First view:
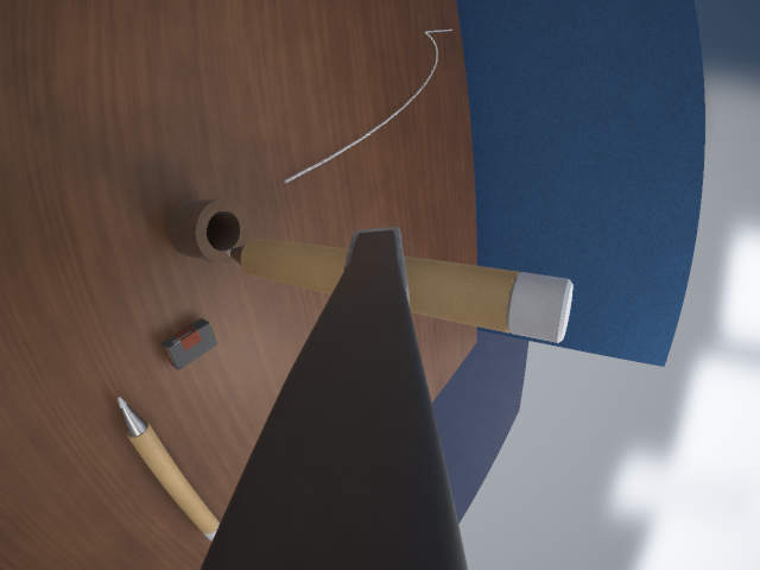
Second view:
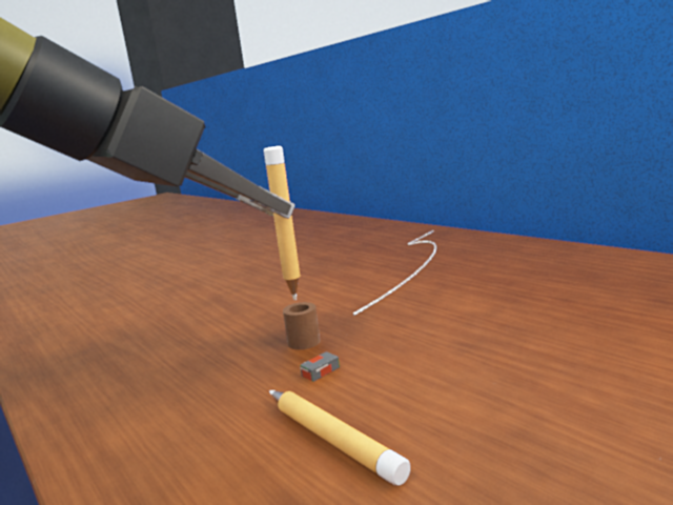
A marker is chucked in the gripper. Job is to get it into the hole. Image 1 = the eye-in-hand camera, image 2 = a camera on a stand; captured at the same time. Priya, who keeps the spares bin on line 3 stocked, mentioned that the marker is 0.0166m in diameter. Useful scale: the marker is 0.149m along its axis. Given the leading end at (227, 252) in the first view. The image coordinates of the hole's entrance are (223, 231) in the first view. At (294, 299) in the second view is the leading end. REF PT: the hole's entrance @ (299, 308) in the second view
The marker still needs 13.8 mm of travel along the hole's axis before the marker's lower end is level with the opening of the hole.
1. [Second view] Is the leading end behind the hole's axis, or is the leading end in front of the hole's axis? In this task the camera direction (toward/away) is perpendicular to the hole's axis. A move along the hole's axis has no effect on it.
In front
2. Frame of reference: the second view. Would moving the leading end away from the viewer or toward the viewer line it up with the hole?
Away
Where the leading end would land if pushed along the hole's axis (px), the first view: (214, 249)
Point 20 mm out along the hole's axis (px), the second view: (296, 289)
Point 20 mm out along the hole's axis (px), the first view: (244, 233)
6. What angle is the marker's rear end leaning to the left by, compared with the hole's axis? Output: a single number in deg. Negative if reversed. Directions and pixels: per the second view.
0
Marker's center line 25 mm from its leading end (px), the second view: (291, 275)
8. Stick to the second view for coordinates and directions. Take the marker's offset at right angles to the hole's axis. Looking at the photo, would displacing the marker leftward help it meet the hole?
No
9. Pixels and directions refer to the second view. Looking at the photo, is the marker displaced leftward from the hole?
Yes
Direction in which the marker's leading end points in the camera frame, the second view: [0.12, 0.96, 0.26]
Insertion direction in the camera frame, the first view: [-0.81, -0.14, 0.57]
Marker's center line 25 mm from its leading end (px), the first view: (257, 257)
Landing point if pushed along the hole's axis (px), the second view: (296, 312)
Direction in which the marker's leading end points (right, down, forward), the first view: [-0.81, -0.14, 0.57]
